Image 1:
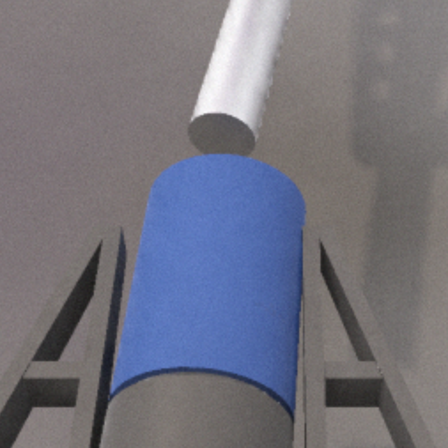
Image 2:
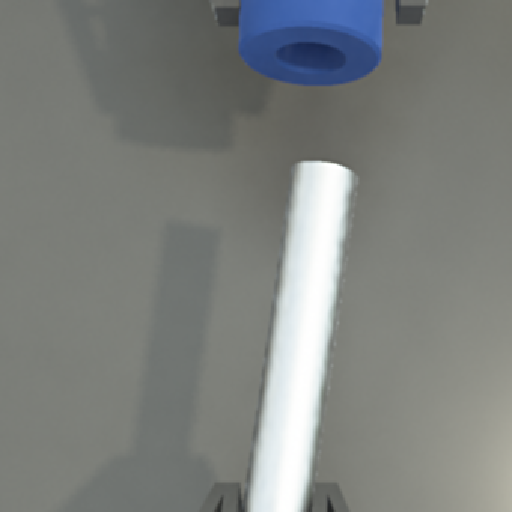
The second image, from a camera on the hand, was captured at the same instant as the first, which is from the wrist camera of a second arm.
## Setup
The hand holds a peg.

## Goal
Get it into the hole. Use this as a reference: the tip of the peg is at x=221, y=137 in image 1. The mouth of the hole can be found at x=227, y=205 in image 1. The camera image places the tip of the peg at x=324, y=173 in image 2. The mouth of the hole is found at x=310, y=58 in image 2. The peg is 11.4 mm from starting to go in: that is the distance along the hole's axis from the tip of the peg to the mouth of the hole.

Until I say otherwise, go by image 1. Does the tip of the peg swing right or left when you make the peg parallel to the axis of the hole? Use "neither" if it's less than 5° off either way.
Right
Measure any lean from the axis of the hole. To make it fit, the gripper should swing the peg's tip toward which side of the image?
Right
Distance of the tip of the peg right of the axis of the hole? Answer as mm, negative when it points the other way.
-1
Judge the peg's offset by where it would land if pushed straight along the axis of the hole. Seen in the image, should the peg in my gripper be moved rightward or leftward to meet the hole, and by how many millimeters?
Rightward, 1 mm
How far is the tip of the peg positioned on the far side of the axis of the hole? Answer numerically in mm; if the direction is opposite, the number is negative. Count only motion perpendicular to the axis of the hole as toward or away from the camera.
3
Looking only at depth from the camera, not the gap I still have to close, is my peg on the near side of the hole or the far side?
It's on the far side.
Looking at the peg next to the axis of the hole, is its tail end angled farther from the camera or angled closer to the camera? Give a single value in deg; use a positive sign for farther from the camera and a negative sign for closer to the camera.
-1
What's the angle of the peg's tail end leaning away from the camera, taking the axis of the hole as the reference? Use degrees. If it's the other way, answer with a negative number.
-1
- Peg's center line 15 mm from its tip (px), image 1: x=248, y=44
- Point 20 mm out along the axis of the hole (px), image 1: x=244, y=66
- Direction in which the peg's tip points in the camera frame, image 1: [-0.17, 0.72, -0.67]
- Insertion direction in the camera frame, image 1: [-0.06, 0.72, -0.69]
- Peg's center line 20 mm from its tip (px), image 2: x=298, y=357
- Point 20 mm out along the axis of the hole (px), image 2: x=305, y=247
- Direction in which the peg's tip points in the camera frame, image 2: [0.14, -0.99, 0.05]
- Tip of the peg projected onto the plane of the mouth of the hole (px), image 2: x=327, y=69
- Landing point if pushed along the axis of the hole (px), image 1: x=210, y=220
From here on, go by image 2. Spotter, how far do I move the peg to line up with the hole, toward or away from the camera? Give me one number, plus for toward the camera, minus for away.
+2 mm
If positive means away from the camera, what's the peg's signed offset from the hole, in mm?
+2 mm
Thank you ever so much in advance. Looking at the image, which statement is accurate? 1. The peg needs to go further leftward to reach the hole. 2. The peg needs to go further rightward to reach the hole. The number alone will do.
1
